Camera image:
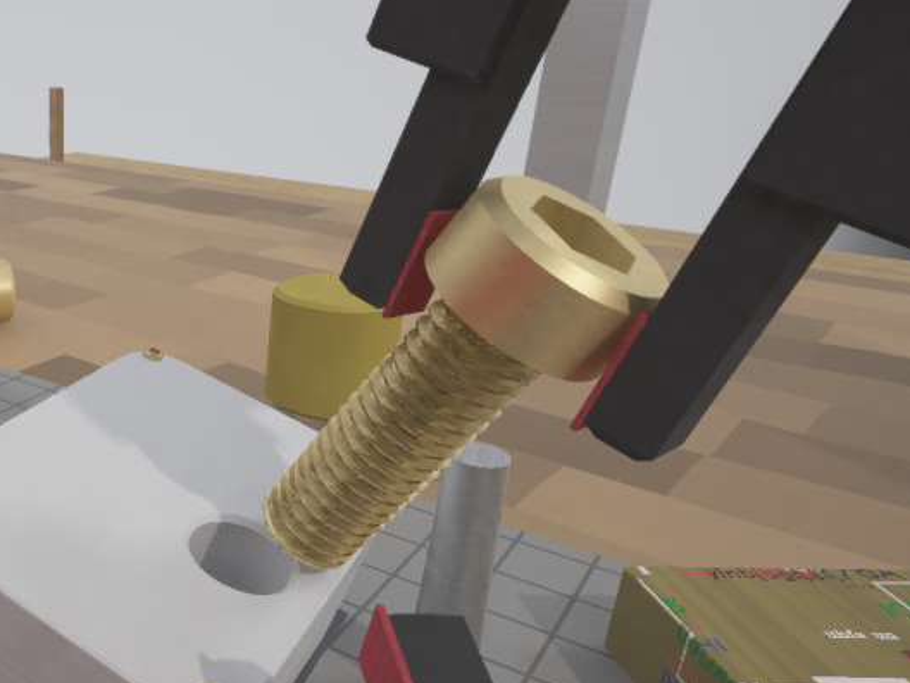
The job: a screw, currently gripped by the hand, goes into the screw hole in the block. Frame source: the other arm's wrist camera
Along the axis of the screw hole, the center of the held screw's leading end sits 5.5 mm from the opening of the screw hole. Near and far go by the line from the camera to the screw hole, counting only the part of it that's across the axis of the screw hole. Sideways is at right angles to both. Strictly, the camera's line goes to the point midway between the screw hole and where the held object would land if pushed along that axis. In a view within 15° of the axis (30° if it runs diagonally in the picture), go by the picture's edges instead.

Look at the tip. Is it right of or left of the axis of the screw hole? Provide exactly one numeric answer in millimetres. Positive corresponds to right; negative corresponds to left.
+9
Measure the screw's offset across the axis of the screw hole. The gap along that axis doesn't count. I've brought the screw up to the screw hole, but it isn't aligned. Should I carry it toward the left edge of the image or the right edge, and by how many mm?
The left edge, 9 mm
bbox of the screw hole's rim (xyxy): [191, 517, 293, 590]
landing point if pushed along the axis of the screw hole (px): [295, 549]
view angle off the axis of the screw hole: 53.8°
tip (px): [305, 528]
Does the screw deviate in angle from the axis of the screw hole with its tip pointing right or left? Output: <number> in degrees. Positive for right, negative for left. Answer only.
-13.3
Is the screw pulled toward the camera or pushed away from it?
pushed
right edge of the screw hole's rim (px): [291, 576]
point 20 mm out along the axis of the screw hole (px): [277, 470]
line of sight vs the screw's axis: 51.8°
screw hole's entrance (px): [241, 552]
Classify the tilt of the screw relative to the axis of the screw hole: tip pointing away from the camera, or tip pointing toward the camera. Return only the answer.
away
